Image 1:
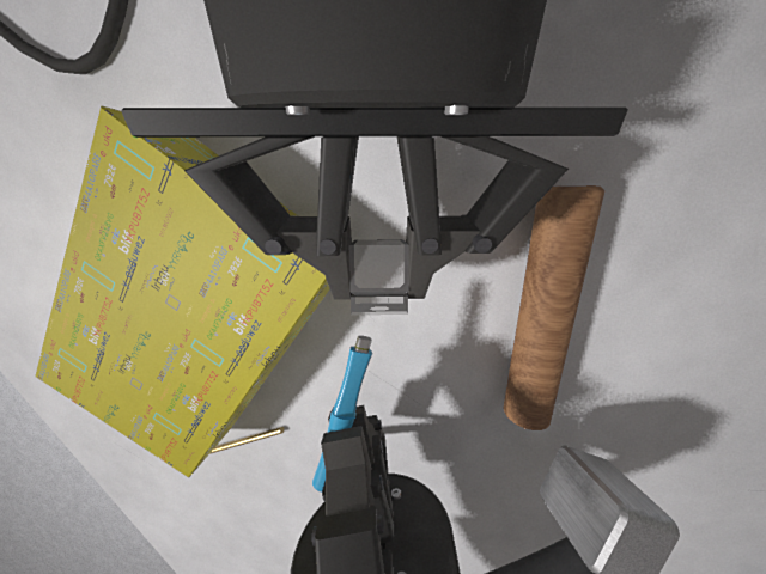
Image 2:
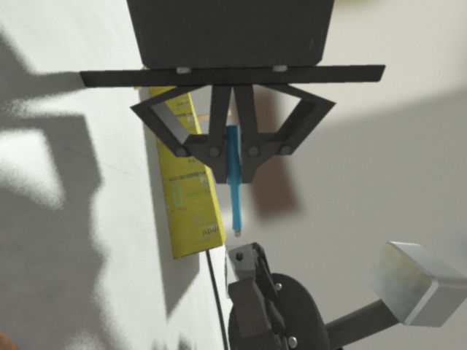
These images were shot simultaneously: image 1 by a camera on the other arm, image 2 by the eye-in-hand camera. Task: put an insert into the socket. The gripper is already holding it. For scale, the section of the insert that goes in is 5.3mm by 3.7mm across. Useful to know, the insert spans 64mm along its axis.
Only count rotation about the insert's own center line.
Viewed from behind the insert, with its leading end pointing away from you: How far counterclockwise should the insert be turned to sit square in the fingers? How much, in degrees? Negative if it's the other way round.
13
